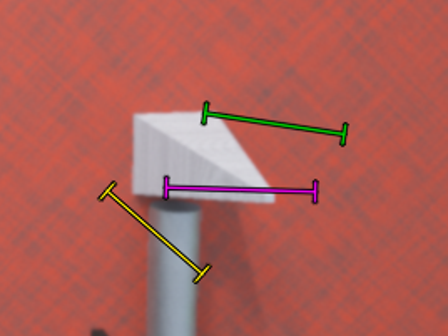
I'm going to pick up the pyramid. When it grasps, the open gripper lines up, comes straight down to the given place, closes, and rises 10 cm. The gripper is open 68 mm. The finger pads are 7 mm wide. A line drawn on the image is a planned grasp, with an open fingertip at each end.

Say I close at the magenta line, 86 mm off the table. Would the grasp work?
Yes.
